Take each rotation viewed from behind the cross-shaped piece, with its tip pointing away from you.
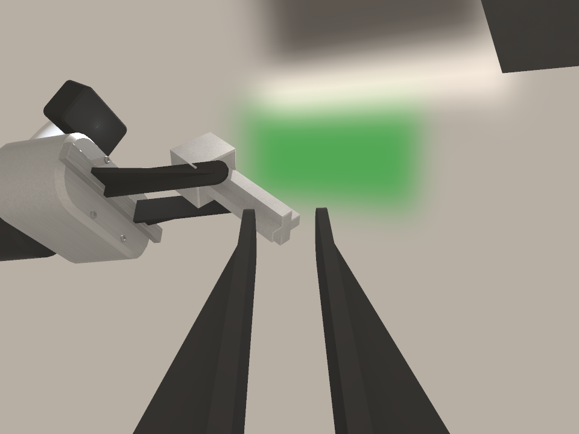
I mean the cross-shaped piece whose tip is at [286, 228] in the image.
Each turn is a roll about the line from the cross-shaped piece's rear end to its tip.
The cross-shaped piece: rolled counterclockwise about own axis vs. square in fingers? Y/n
Yes

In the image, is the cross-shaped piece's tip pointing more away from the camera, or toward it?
Toward

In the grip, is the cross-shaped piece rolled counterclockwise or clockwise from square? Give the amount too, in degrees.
26° counterclockwise
